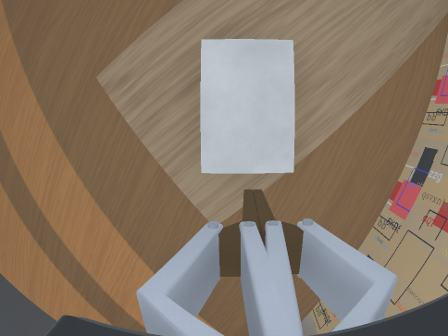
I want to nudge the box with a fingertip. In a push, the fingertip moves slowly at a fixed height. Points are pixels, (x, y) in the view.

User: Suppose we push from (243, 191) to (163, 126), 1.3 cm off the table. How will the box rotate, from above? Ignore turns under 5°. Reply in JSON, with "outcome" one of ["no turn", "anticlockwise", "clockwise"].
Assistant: {"outcome": "clockwise"}
